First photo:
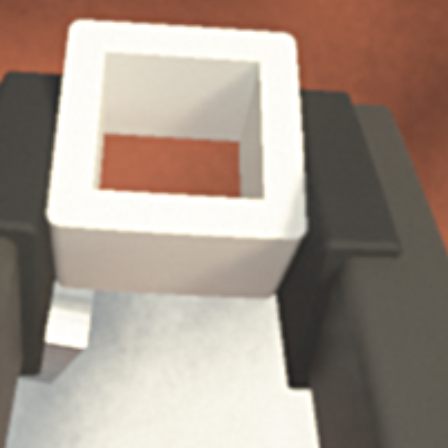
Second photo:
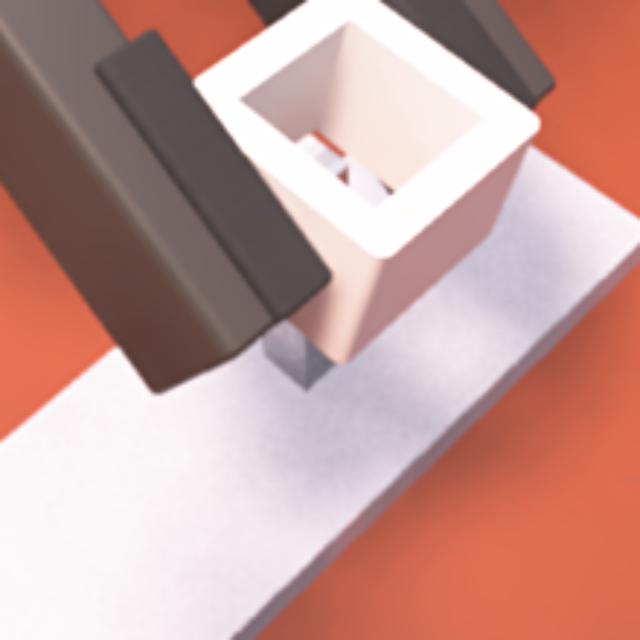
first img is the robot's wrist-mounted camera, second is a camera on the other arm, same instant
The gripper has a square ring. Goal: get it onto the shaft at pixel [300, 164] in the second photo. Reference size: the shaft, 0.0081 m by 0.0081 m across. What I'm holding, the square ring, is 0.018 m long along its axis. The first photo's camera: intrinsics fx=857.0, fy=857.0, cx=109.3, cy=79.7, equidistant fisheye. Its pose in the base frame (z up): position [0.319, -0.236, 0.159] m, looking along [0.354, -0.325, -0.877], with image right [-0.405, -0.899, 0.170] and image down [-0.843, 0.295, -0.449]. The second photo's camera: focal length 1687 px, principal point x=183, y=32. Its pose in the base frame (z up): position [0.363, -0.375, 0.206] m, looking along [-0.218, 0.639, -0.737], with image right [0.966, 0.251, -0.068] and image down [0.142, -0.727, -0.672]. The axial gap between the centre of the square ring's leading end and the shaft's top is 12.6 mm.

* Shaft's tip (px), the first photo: x=59, y=312
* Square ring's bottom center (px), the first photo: x=169, y=197
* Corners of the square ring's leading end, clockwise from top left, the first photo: x=75, y=104, x=269, y=116, x=274, y=300, x=55, y=287
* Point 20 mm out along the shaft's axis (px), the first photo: x=80, y=276
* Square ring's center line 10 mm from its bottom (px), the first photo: x=175, y=157
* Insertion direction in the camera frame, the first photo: [-0.17, 0.45, 0.88]
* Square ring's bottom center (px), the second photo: x=325, y=220
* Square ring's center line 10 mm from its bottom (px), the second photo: x=345, y=159
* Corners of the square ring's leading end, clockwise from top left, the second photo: x=152, y=208, x=311, y=90, x=495, y=231, x=342, y=370
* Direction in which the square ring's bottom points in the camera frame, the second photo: [-0.14, 0.69, 0.71]
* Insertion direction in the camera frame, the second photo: [0.07, 0.67, 0.74]
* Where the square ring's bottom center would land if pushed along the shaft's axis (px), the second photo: x=326, y=287
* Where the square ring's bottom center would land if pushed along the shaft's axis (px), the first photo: x=148, y=227
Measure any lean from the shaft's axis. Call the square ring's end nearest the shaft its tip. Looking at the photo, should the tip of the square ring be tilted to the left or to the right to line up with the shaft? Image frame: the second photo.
To the right.
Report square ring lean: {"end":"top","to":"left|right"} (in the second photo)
{"end":"top","to":"right"}
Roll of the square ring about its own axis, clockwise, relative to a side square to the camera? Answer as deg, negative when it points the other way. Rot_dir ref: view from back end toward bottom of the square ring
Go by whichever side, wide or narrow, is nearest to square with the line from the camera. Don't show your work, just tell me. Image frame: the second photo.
26
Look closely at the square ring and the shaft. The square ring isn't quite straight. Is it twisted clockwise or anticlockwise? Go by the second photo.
anticlockwise
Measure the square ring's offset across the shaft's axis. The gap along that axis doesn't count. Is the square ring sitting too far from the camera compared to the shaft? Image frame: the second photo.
No
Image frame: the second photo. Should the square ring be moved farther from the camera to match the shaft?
Yes
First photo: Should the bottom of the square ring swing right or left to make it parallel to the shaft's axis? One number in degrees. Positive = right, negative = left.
-9
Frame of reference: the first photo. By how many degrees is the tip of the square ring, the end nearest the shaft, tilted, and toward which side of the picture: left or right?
9° to the right
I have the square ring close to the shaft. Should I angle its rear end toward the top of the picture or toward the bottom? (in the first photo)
Bottom
